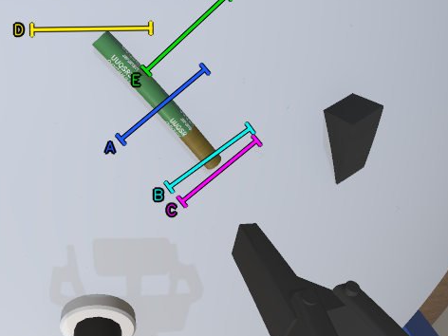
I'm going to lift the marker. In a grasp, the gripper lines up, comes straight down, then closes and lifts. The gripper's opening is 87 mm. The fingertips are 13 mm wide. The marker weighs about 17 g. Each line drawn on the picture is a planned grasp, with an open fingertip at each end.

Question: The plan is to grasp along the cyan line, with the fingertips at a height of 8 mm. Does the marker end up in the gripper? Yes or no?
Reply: Yes
